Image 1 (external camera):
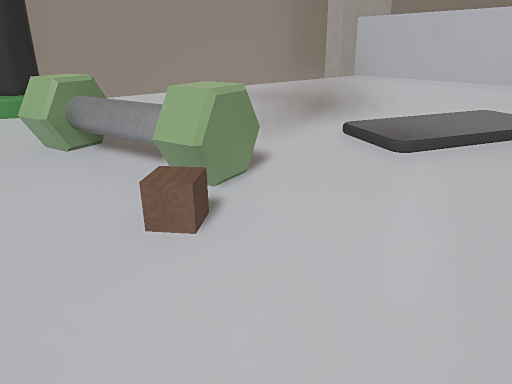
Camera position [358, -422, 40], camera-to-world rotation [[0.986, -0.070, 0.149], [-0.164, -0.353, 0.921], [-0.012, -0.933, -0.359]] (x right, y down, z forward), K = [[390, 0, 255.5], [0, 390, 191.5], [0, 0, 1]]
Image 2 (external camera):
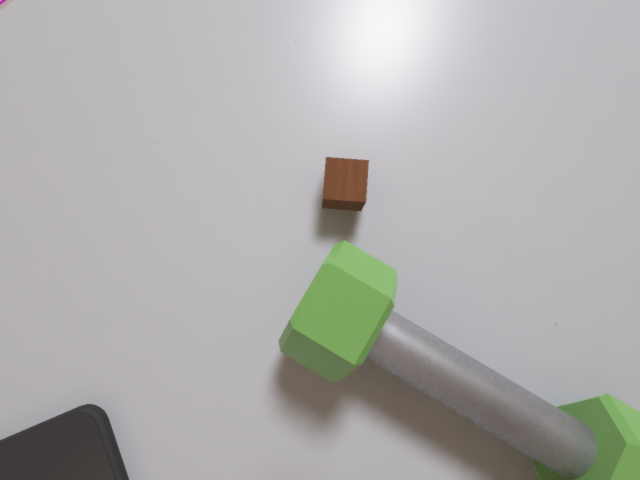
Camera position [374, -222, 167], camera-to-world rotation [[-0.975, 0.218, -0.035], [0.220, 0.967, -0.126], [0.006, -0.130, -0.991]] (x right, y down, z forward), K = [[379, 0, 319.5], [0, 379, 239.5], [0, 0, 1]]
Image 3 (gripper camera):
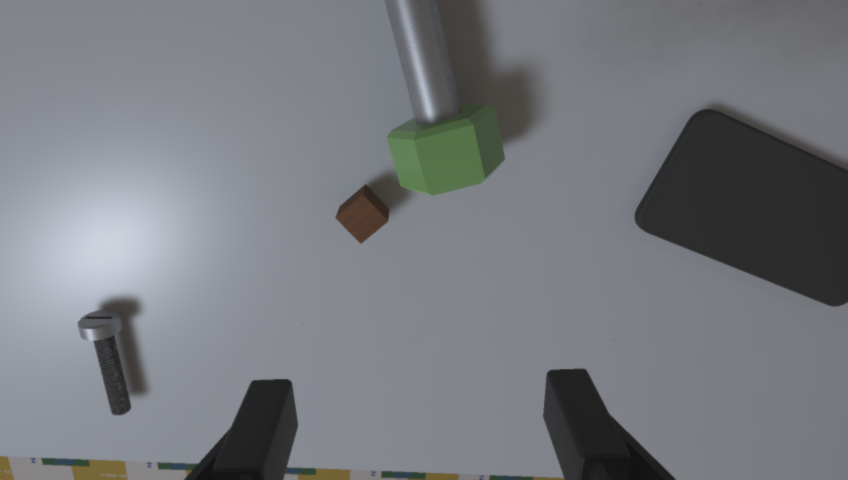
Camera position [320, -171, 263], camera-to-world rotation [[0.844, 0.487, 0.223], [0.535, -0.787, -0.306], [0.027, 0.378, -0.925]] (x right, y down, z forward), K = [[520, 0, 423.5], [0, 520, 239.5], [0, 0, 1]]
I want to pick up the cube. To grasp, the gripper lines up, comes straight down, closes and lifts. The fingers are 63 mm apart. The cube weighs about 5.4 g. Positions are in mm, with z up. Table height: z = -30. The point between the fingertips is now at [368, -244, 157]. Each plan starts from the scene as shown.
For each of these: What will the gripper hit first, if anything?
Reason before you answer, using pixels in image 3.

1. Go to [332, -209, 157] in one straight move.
Path of the gripper's tip: [420, 399] to [364, 217]
Height above the table: 187 mm to 187 mm
Nothing is in the way.
Answer: Nothing

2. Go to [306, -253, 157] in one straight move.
Path of the gripper's tip: [420, 399] to [174, 314]
Height above the table: 187 mm to 187 mm
Nothing is in the way.
Answer: Nothing
